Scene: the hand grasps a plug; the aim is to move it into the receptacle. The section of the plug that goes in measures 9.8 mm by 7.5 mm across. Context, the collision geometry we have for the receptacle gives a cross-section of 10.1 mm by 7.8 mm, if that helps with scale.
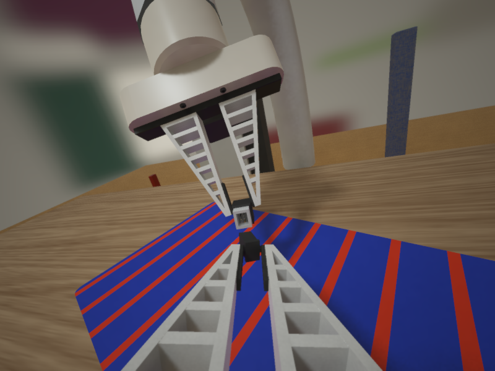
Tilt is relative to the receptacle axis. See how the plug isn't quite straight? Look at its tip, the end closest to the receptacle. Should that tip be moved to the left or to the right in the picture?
Right

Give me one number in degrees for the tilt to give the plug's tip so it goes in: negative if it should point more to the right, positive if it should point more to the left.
-18°

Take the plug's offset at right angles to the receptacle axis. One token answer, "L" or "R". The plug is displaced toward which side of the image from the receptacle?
R

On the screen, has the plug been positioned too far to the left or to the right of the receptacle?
It has been positioned too far to the right.

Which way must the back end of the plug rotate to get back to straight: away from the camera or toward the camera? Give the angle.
Away from the camera, 6°

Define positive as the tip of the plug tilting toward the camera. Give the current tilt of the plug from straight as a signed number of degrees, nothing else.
-6

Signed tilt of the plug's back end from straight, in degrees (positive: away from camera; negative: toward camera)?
-6°

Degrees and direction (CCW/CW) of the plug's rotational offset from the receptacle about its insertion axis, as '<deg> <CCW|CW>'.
10 CW

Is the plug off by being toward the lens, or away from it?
Away from the lens, 2.3 mm.
